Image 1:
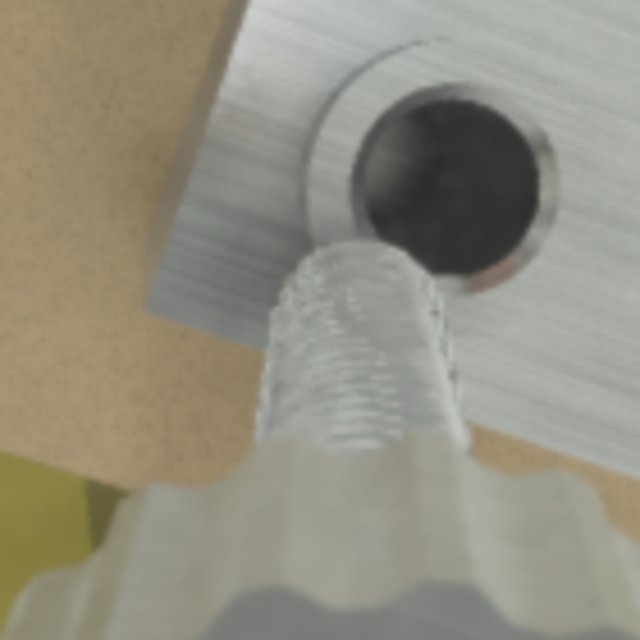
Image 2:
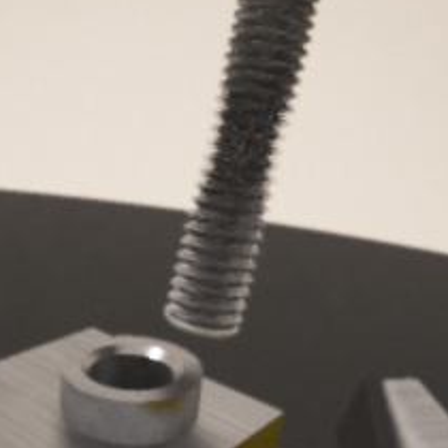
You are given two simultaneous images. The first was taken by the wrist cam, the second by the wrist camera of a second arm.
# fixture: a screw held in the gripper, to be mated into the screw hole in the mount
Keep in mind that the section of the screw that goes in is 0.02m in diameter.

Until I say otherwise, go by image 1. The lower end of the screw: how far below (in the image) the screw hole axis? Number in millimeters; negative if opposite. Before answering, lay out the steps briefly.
Tip at (359, 320), screw hole at (455, 190)
Gap along the axis ≈ 8.8 mm
Pushed straight in, it lands at (350, 309)
Its miss has a component of 118.0 px down in the image
Scale that way ≈ 8.34 px/mm
Offset = 118.0 / 8.34 = 14.1 mm
=> 14.1
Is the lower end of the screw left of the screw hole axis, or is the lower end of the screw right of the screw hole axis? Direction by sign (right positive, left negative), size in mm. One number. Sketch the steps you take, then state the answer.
Tip at (359, 320), screw hole at (455, 190)
Gap along the axis ≈ 8.8 mm
Pushed straight in, it lands at (350, 309)
Its miss has a component of 104.5 px left
Scale that way ≈ 8.3 px/mm
Offset = 104.5 / 8.3 = 12.6 mm
=> -12.6
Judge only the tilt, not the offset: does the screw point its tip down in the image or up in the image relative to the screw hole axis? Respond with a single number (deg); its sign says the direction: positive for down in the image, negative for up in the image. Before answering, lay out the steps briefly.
Tip at (359, 320)
50 mm back along its center line: (362, 472)
If it were straight, that would be at (424, 403)
The difference has a component of 69.0 px down in the image
At about 11.15 px/mm, that's 69.0 / 11.15 = 6.2 mm
Its tail end leans asin(6.2 / 50) = 7° that way, so its tip points up in the image
=> -7
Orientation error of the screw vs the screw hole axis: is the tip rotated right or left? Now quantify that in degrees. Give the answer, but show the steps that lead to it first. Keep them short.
Tip at (359, 320)
50 mm back along its center line: (362, 472)
If it were straight, that would be at (424, 403)
The difference has a component of 61.2 px left
At about 11.29 px/mm, that's 61.2 / 11.29 = 5.4 mm
Its tail end leans asin(5.4 / 50) = 6° that way, so its tip points right
=> Right, 6°
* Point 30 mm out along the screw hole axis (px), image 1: (504, 212)
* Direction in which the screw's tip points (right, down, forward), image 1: [0.00, -0.27, 0.96]
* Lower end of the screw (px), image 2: (200, 323)
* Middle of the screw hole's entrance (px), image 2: (131, 365)
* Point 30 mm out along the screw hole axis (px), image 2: (139, 249)
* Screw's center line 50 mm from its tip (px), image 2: (248, 130)
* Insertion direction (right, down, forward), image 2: [-0.07, 0.91, 0.41]
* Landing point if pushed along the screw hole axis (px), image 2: (197, 354)
